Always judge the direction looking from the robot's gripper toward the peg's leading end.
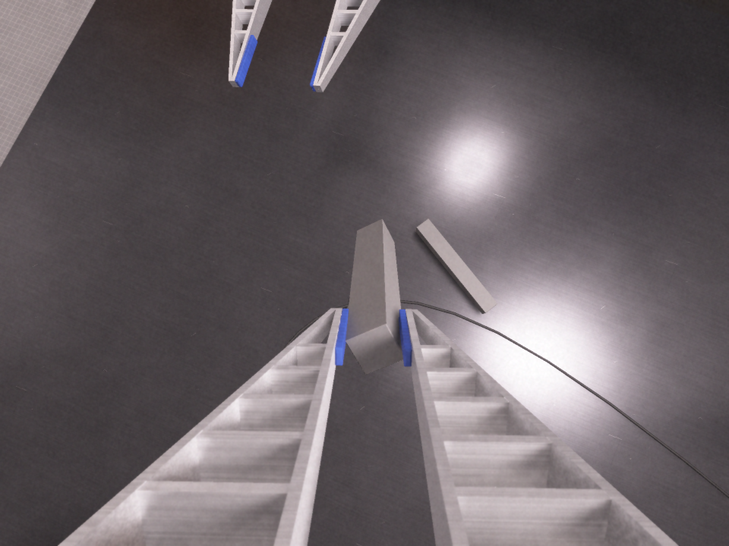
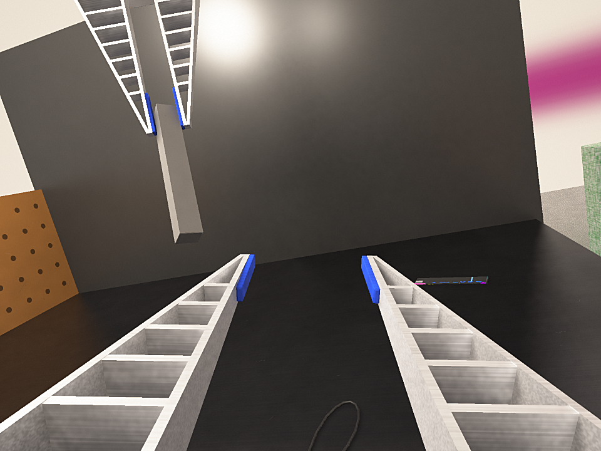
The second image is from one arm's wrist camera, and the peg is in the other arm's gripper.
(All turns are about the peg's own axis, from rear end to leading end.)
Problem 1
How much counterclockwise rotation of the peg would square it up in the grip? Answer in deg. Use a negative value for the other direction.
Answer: -26.7
